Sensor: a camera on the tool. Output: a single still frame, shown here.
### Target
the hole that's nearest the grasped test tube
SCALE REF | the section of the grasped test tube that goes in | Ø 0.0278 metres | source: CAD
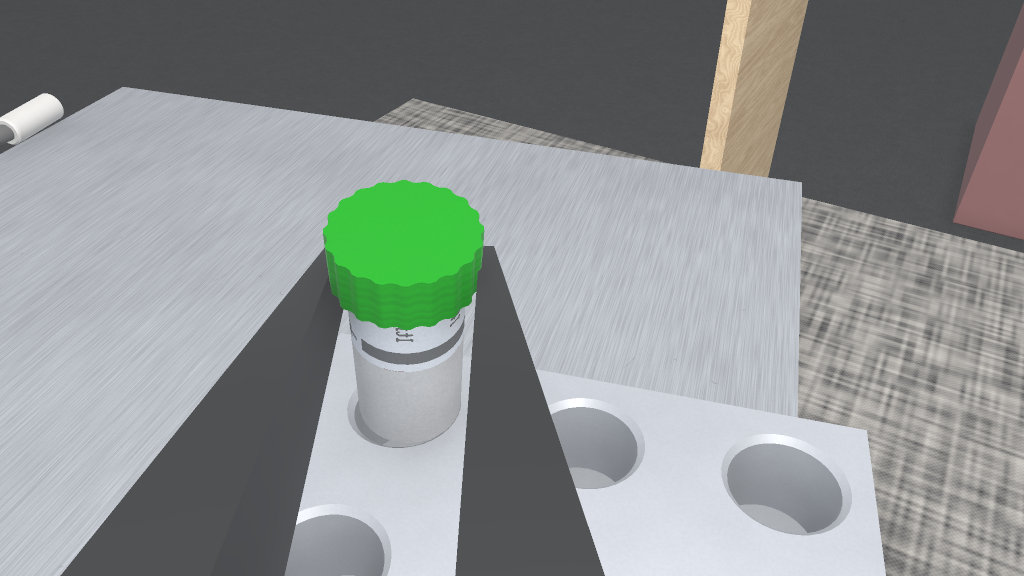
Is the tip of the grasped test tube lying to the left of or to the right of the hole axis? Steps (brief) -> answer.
Bottom at [410, 402], hole at [404, 404]
Gap along the axis ≈ 4.3 mm
Pushed straight in, it lands at [411, 412]
Its miss has a component of 6.2 px to the right
Scale that way ≈ 3.6 px/mm
Offset = 6.2 / 3.6 = 1.7 mm
Answer: Right
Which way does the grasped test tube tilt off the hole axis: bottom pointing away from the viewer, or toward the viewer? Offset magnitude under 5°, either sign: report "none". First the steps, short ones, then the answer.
Bottom at [410, 402]
50 mm back along its center line: [406, 273]
If it were straight, that would be at [393, 252]
The difference has a component of 19.3 px toward the viewer
At about 2.45 px/mm, that's 19.3 / 2.45 = 7.9 mm
Its upper end leans asin(7.9 / 50) = 9° that way, so its bottom points away from the viewer
Answer: Away
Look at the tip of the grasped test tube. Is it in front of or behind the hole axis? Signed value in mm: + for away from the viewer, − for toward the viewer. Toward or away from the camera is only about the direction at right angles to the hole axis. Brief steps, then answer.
Bottom at [410, 402], hole at [404, 404]
Gap along the axis ≈ 4.3 mm
Pushed straight in, it lands at [411, 412]
Its miss has a component of 9.5 px toward the viewer
Scale that way ≈ 2.56 px/mm
Offset = 9.5 / 2.56 = 3.7 mm
Answer: -3.7
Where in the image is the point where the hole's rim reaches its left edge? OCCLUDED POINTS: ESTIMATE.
[353, 411]
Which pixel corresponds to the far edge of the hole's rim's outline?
[400, 370]
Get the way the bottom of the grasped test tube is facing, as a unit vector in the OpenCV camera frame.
[-0.07, 0.70, 0.71]
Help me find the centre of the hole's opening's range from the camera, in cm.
22.1 cm
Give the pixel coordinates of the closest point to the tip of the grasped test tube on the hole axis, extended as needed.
[403, 393]
